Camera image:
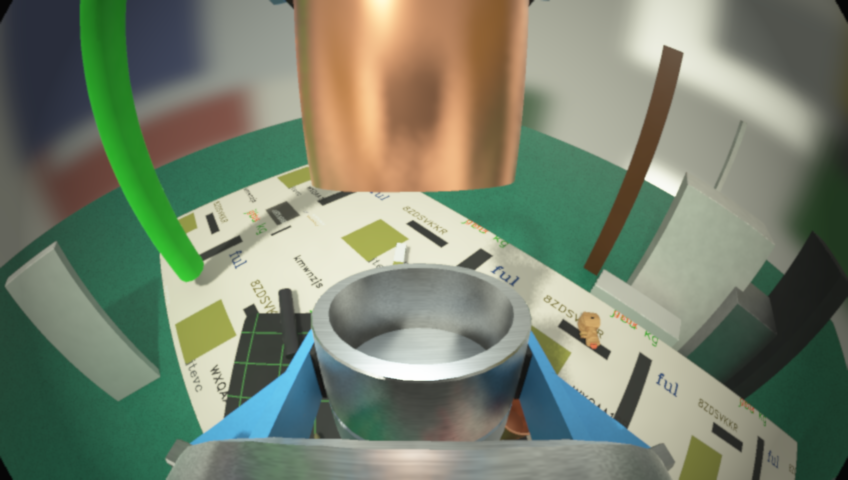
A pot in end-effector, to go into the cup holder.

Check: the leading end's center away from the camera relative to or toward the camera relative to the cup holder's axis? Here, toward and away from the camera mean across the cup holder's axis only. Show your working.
Leading end at x=413, y=176, cup holder at x=421, y=303
Gap along the axis ≈ 30.2 mm
Pushed straight in, it lands at x=413, y=309
Its miss has a component of 6.3 px toward the camera
Scale that way ≈ 2.15 px/mm
Offset = 6.3 / 2.15 = 2.9 mm
Final answer: toward
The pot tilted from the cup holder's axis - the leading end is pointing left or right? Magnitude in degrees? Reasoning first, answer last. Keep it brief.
Leading end at x=413, y=176
30 mm back along its center line: x=411, y=31
If it were straight, that would be at x=414, y=32
The difference has a component of 3.1 px left
At about 5.06 px/mm, that's 3.1 / 5.06 = 0.6 mm
Its rear end leans asin(0.6 / 30) = 1° that way, so its leading end points right
Final answer: 1° right
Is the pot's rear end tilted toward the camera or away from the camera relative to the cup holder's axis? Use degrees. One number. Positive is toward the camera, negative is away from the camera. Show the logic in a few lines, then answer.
If it were straight, the pot would be seen about 85° from end-on
It's seen about 84° from end-on
Its rear end leans 85 - 84 = 1° toward the camera, so its leading end points away from the camera
Final answer: 1
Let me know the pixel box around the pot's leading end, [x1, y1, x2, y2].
[312, 168, 514, 192]
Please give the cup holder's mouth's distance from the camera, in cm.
7.1 cm
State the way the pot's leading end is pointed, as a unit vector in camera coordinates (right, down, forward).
[0.01, 0.95, 0.32]
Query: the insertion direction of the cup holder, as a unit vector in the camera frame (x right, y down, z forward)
[-0.01, 0.95, 0.30]
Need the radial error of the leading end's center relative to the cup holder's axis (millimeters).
3.5
